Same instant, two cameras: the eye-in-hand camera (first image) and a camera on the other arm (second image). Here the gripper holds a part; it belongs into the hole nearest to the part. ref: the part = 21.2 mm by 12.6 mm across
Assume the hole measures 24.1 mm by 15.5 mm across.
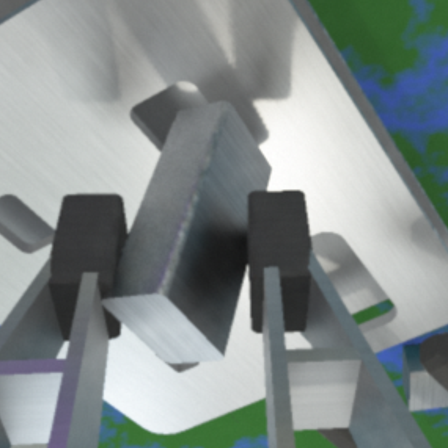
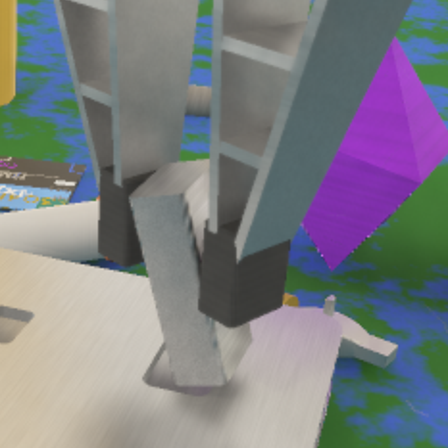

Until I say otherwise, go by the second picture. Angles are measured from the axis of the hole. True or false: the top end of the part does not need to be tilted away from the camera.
True
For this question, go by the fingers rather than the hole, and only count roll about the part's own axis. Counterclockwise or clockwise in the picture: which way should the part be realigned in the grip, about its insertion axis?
clockwise
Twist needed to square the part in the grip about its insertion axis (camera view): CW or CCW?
CW
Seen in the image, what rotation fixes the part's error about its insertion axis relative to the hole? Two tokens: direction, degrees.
anticlockwise 5
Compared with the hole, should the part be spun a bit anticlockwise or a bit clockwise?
anticlockwise
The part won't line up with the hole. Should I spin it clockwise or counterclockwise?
Spin it 5° counterclockwise.
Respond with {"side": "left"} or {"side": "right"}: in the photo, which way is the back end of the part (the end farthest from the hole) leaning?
{"side": "left"}
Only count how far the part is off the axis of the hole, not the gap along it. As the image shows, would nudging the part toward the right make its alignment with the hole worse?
Yes
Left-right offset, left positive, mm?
-6 mm
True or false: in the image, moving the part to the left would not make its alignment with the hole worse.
True
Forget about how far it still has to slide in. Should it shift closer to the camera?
No
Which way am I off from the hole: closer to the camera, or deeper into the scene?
Closer to the camera.
